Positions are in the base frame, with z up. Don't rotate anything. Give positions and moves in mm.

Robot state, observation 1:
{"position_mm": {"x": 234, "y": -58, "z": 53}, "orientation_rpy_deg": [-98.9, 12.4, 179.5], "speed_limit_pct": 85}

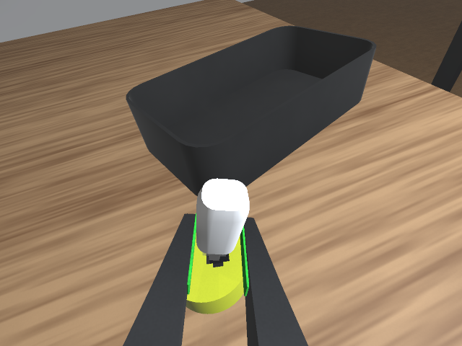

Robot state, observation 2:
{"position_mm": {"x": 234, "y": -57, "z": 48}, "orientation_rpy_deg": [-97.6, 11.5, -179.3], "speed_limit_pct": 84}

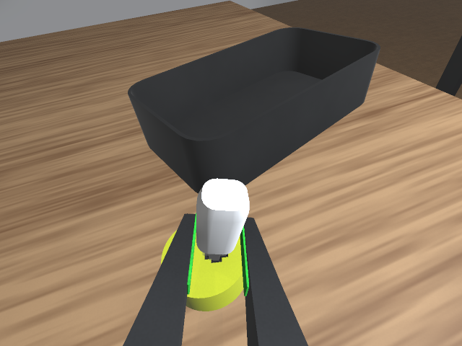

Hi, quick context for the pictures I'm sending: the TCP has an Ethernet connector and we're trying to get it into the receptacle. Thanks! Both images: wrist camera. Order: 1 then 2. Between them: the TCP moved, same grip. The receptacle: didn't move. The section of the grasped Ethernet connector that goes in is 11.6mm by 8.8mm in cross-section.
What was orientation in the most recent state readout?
[-97.6, 11.5, -179.3]
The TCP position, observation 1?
{"x": 234, "y": -58, "z": 53}
